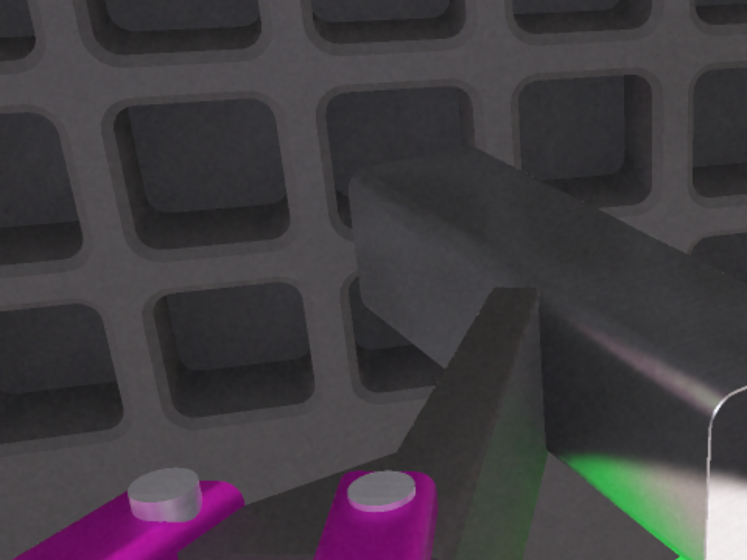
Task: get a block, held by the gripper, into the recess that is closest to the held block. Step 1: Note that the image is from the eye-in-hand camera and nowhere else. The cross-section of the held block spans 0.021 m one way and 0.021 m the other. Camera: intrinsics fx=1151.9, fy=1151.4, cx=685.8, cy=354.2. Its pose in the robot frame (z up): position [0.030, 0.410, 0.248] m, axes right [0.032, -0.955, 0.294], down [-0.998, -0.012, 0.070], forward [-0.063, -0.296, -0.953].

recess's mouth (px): [406, 162]
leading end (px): [424, 228]
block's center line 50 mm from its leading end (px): [636, 364]
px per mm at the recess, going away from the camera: 6.5
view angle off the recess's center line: 17°
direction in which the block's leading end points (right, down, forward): [-0.63, -0.38, 0.68]
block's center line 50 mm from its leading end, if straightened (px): [481, 390]
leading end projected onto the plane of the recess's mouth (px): [410, 189]
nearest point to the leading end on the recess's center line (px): [419, 198]

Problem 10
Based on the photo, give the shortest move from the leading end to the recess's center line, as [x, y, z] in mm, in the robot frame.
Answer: [4.0, 0.8, 1.6]

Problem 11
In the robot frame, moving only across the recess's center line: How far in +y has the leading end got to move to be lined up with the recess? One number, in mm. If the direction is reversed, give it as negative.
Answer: +0.8

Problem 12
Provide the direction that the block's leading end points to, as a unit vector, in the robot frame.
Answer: [0.31, 0.40, -0.86]

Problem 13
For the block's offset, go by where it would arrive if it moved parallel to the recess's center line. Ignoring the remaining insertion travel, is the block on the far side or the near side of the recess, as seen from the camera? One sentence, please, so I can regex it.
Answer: It is on the far side.

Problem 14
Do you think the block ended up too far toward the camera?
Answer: No

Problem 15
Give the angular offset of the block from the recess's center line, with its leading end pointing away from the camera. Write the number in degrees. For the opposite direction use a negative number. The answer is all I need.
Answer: -6

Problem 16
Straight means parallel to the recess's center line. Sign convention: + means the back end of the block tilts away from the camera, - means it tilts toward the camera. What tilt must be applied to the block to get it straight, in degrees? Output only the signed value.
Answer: -6

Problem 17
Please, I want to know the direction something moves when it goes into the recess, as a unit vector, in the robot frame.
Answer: [0.36, 0.05, -0.93]

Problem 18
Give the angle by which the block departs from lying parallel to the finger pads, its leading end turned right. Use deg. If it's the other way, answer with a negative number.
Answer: -40
